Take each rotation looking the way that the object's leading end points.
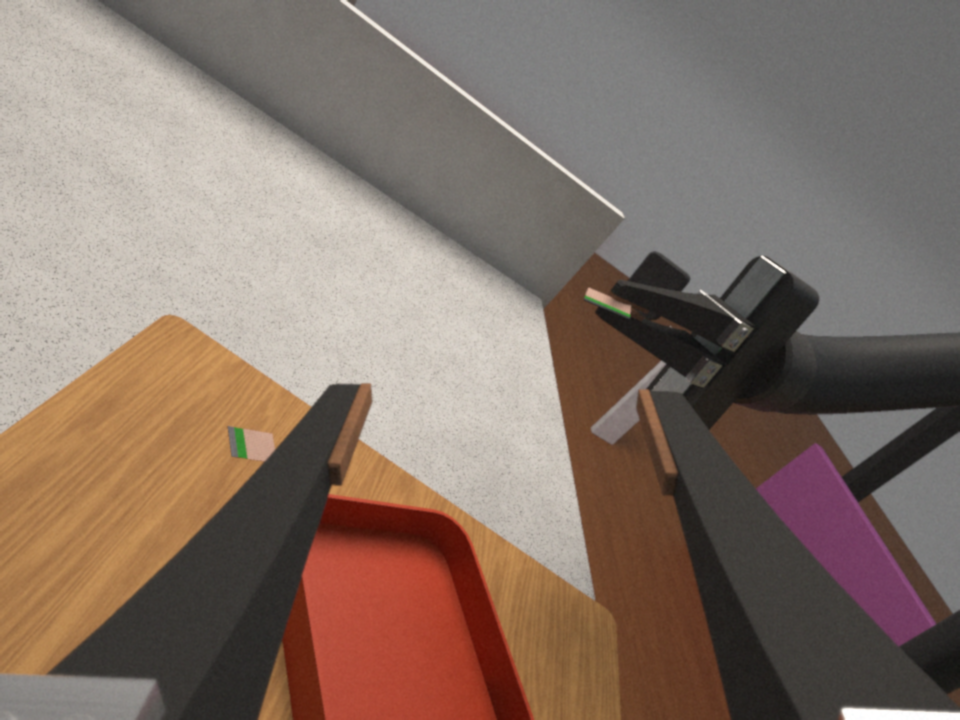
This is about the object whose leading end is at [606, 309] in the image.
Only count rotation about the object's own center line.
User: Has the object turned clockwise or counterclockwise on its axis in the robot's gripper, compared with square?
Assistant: clockwise
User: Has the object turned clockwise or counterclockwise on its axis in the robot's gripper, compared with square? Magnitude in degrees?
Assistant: clockwise, 12°
